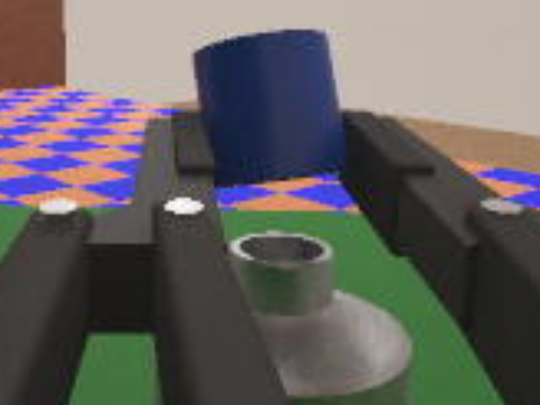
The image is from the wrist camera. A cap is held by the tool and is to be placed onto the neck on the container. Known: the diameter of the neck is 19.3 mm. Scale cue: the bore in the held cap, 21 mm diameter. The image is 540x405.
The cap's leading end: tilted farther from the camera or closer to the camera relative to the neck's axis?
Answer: closer
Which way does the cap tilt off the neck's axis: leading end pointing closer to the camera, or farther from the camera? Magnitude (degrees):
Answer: 15° closer
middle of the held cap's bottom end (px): (279, 180)
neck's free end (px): (281, 247)
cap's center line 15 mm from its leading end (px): (267, 100)
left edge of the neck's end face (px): (229, 245)
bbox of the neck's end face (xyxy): [229, 232, 334, 265]
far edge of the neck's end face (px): (281, 232)
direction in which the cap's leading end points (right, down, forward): [0.12, 0.98, -0.18]
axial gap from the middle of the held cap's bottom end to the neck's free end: 13.0 mm
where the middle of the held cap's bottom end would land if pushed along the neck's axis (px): (278, 248)
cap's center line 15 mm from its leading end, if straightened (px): (280, 99)
